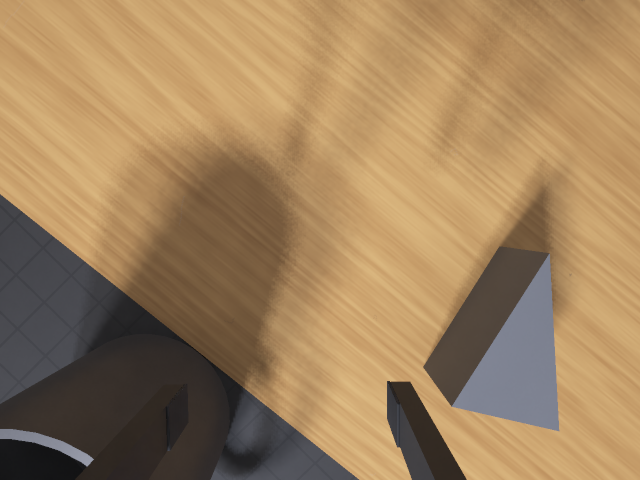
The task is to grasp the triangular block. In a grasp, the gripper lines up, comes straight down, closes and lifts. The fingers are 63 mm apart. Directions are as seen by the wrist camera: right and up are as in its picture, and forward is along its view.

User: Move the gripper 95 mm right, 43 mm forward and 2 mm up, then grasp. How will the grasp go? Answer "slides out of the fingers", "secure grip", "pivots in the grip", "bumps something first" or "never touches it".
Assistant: secure grip
